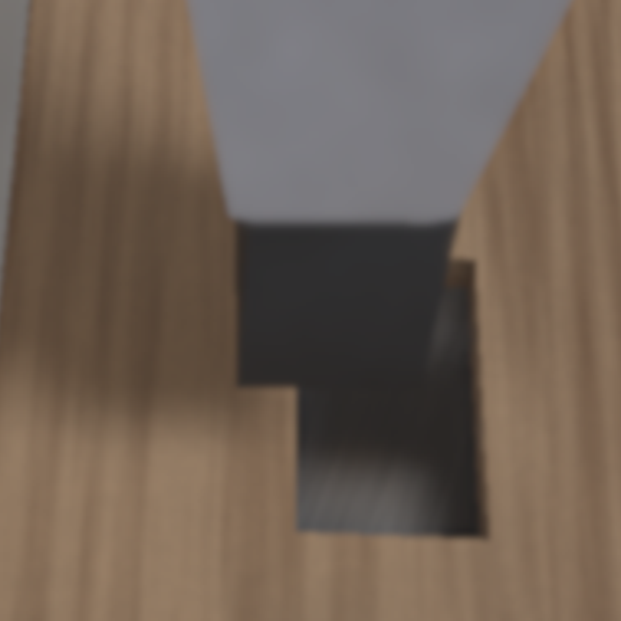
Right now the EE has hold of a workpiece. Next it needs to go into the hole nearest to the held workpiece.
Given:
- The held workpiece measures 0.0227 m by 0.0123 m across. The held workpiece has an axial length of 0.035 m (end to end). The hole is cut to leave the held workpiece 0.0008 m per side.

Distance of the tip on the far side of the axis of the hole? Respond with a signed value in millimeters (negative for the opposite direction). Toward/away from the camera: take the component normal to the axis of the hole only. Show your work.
Tip at [322, 252], hole at [389, 389]
Gap along the axis ≈ 13.1 mm
Pushed straight in, it lands at [309, 350]
Its miss has a component of 25.1 px to the far side
Scale that way ≈ 11.31 px/mm
Offset = 25.1 / 11.31 = 2.2 mm
So: +2.2
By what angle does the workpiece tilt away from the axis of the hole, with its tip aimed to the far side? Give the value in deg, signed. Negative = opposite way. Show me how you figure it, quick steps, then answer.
If it were straight, the workpiece would be seen about 35° from end-on
It's seen about 34° from end-on
Its upper end leans 35 - 34 = 1° to the near side, so its tip points to the far side
So: +1
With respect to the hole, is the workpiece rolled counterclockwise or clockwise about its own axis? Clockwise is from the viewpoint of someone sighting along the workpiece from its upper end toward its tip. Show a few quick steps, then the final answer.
Across its tip, its midline runs from [242, 251] to [402, 253]
Matched to the hole, that would run from [242, 249] to [402, 255]
So it's rolled about 2° counterclockwise
So: Counterclockwise
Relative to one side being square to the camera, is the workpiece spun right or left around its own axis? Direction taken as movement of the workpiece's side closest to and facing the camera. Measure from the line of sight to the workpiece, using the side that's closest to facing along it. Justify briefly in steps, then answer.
Across its tip, its midline runs from [242, 251] to [402, 253]
Square to the camera, that would run from [243, 242] to [401, 263]
So it's rolled about 8° right
So: Right
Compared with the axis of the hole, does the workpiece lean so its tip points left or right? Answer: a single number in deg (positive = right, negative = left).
0
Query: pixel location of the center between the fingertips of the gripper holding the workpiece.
[331, 22]
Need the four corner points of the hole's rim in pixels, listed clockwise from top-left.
[297, 252], [475, 259], [490, 539], [295, 532]
